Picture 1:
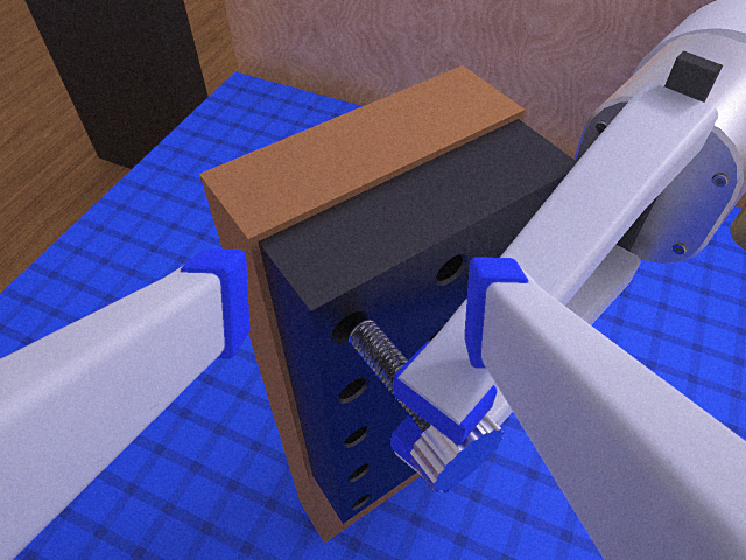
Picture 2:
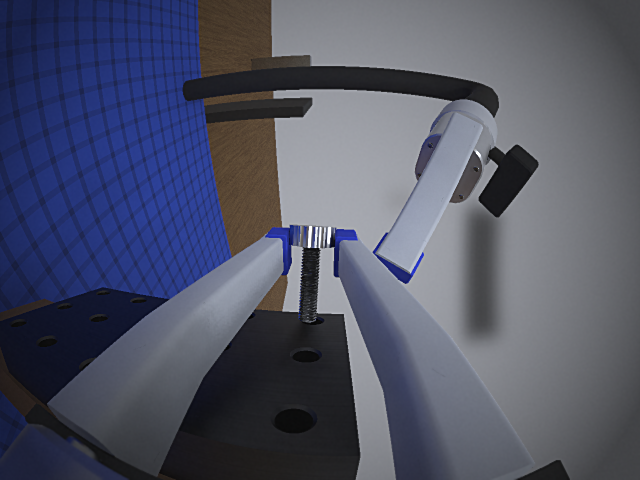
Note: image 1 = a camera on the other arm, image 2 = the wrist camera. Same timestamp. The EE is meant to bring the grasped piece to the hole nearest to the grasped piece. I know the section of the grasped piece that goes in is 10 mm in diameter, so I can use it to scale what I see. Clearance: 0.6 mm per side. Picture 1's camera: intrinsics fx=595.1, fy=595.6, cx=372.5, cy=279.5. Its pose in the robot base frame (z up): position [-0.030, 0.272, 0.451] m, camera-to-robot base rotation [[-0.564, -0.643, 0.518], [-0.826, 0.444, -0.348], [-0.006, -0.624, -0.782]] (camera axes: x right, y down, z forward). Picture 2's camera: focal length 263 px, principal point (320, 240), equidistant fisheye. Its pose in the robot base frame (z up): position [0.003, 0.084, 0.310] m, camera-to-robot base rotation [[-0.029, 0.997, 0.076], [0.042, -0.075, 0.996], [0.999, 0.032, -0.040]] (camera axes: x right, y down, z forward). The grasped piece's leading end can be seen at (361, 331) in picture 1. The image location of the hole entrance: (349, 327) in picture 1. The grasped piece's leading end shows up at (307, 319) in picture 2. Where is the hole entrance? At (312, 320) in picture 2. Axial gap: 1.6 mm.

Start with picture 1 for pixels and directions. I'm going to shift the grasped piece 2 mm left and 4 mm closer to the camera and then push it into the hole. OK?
Yes. It's already straight, so go ahead.

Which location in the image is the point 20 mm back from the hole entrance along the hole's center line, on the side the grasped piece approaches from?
(387, 375)

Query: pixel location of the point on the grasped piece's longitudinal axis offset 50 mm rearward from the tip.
(467, 459)

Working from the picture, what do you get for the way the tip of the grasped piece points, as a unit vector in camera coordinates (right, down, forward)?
[-0.56, -0.62, 0.55]

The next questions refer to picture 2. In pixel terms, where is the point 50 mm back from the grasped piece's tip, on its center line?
(312, 227)

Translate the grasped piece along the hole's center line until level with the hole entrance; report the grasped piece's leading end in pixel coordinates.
(307, 322)

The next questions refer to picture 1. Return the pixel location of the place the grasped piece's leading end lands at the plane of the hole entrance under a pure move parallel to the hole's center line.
(358, 327)
